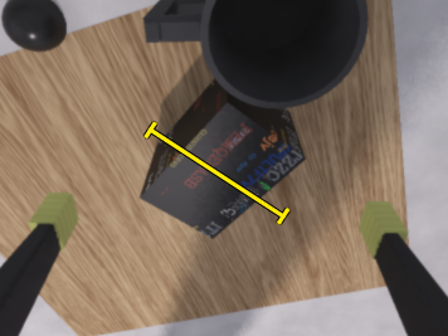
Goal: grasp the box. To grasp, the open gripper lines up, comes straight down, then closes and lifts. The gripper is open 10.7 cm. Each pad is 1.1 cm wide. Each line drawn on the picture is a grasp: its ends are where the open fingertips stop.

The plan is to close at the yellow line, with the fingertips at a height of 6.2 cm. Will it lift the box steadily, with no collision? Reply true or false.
false
